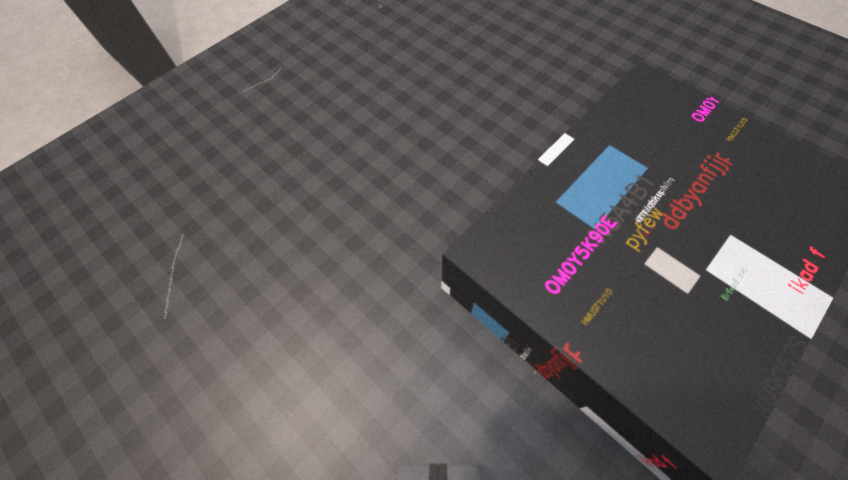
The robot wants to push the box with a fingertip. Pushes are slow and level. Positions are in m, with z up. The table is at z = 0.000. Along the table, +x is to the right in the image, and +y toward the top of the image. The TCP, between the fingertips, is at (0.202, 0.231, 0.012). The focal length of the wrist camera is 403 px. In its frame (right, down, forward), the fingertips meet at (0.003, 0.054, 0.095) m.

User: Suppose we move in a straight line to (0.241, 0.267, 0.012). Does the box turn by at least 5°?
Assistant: No.
